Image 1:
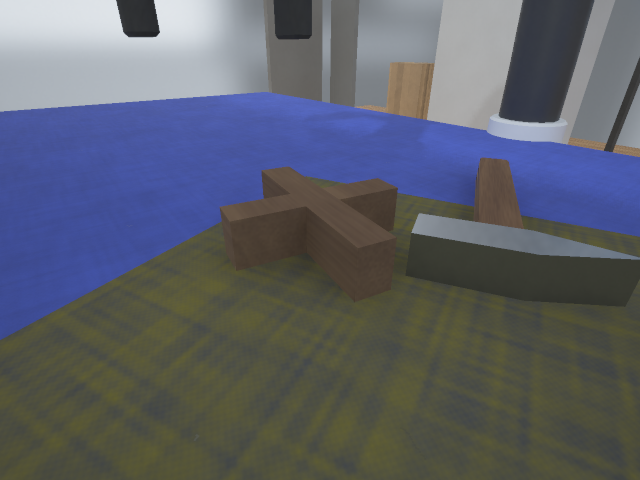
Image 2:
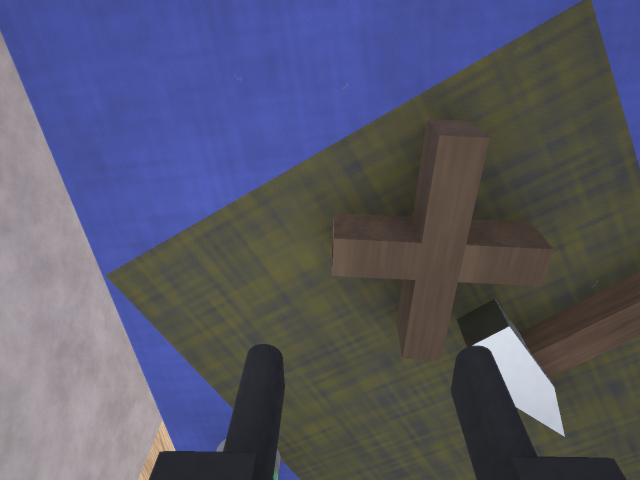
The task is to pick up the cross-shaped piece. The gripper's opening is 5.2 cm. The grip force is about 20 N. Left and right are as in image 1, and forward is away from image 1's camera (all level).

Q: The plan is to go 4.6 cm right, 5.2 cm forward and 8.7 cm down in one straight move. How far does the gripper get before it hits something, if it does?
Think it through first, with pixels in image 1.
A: Path of the gripper's tip: (225, 38) to (330, 191)
Height above the table: 10.3 cm to 1.6 cm
After 9.8 cm, a finger hits the cross-shaped piece at (287, 191).
Answer: About 9.8 cm
